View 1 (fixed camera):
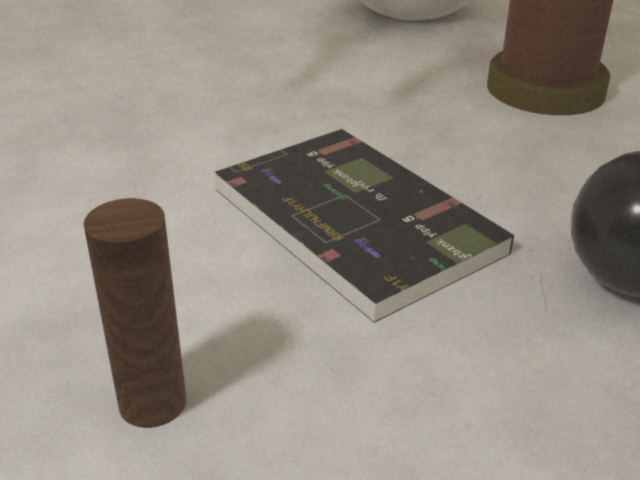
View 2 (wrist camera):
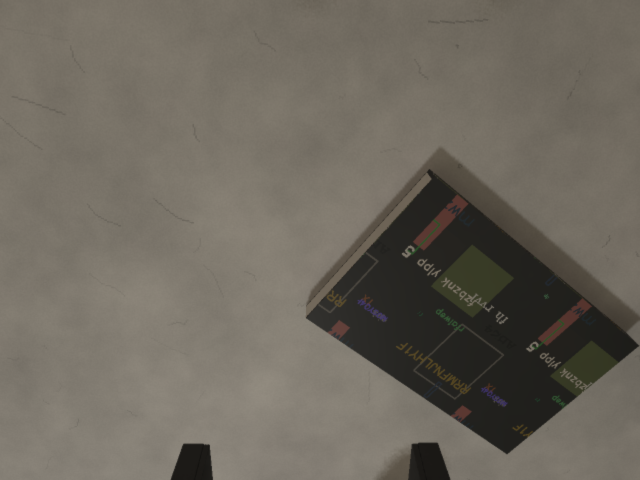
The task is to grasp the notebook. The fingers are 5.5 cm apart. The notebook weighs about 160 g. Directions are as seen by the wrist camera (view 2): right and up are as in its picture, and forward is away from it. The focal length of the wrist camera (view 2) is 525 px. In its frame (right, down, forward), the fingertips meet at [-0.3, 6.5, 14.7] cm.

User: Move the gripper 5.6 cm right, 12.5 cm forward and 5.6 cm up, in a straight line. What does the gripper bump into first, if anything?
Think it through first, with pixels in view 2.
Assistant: Path of the gripper's tip: [310, 470] to [423, 256]
Height above the table: 14.0 cm to 0.3 cm
After 13.8 cm, a finger hits the notebook at [478, 247].
Answer: The notebook

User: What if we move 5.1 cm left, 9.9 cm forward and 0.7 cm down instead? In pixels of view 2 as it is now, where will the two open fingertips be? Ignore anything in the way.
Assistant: [148, 393] and [265, 393]

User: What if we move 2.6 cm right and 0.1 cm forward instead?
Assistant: [306, 469] and [501, 468]
